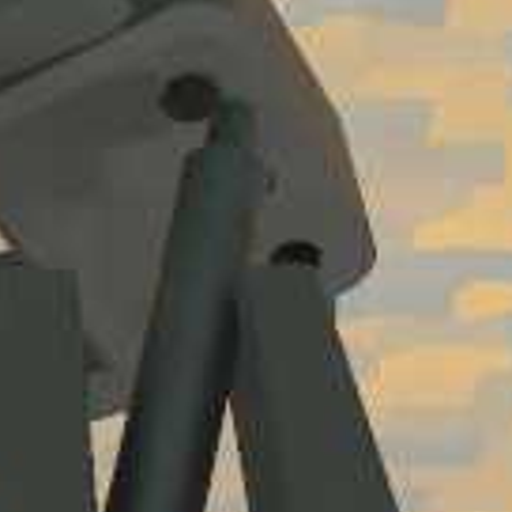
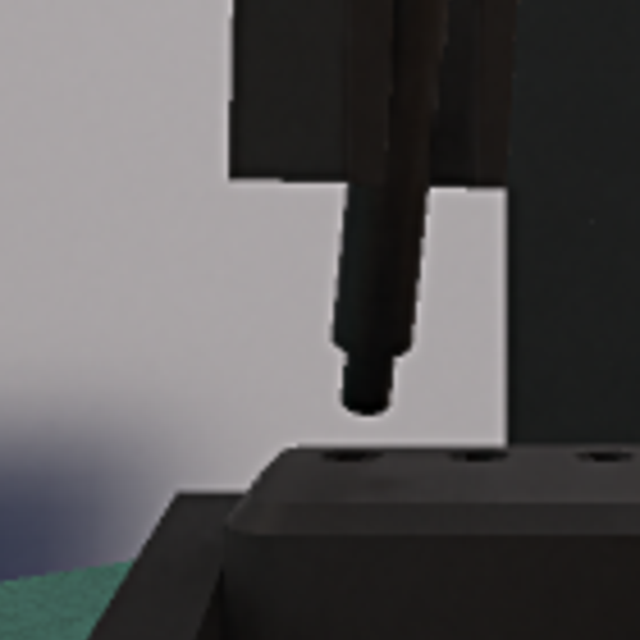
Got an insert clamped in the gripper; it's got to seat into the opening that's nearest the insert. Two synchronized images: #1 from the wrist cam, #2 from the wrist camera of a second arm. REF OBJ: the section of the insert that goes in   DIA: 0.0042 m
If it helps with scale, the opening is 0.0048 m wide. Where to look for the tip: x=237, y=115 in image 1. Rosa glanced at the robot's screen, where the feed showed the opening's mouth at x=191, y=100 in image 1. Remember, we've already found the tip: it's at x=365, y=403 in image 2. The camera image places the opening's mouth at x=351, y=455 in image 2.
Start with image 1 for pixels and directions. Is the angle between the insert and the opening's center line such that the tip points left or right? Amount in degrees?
Right, 17 degrees
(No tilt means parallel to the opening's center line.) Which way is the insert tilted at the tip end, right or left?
Right
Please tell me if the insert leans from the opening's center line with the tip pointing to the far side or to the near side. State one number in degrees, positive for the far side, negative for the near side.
-13
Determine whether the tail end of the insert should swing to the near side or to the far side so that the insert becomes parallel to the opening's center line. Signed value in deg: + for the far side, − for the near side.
-13
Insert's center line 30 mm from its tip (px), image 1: x=169, y=444
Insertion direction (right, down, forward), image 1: [0.04, -0.59, 0.80]
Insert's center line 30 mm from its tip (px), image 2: x=400, y=59
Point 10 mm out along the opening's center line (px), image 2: x=353, y=327
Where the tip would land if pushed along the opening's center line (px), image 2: x=364, y=448
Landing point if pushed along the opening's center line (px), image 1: x=231, y=89
